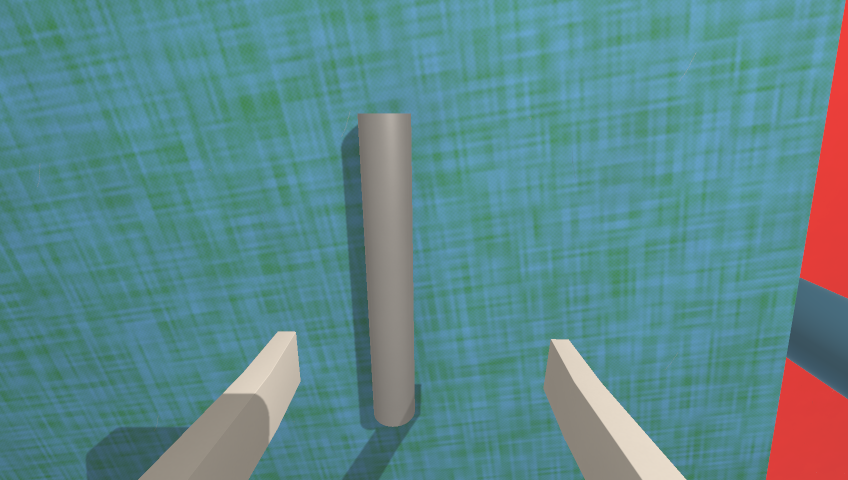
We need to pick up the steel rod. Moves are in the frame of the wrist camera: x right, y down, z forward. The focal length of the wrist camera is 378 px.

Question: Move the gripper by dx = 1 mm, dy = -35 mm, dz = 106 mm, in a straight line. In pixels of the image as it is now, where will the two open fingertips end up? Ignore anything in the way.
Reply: (352, 257) and (498, 261)

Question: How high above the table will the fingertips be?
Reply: -23 mm

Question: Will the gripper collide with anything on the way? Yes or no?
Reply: Yes

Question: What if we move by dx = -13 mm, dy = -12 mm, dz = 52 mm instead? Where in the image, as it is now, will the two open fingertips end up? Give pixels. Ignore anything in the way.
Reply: (306, 304) and (491, 309)

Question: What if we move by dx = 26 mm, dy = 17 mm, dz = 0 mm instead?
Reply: (362, 400) and (611, 408)

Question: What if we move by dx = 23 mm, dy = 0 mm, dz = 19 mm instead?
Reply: (364, 343) and (585, 350)

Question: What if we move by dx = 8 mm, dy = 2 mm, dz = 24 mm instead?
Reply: (332, 344) and (546, 350)

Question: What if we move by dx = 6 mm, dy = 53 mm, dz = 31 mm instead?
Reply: (333, 447) and (538, 453)

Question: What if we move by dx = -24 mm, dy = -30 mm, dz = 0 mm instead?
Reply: (238, 281) and (487, 288)

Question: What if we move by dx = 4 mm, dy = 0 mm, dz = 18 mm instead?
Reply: (321, 344) and (542, 350)

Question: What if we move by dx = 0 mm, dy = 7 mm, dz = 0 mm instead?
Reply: (298, 373) and (546, 381)
